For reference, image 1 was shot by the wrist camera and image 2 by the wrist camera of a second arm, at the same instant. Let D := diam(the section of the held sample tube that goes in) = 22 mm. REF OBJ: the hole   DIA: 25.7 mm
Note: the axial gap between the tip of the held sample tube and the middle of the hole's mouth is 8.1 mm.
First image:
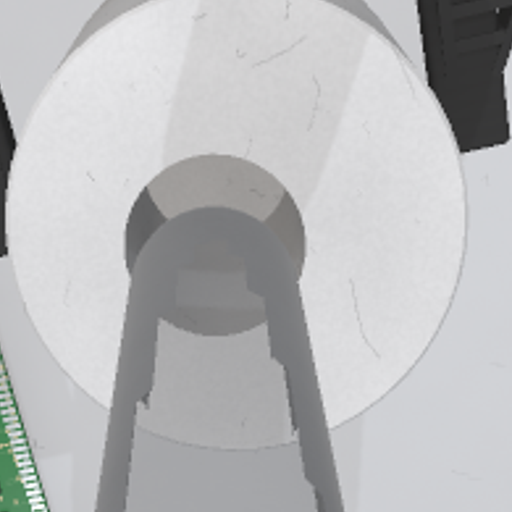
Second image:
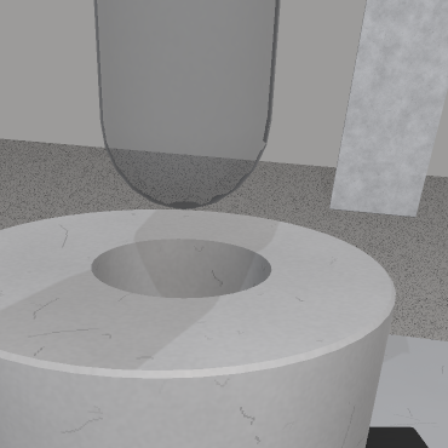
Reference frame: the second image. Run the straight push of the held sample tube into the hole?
Yes. It's lined up and straight, so push it straight in.
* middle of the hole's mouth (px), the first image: (215, 248)
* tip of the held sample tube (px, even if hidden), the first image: (213, 271)
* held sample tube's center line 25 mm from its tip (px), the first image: (214, 328)
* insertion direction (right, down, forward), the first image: [-0.01, -0.50, 0.87]
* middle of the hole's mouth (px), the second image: (181, 265)
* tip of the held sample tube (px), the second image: (184, 205)
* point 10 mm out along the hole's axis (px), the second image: (182, 192)
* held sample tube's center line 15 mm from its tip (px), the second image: (185, 82)
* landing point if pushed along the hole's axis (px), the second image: (183, 263)
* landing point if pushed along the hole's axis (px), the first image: (214, 255)
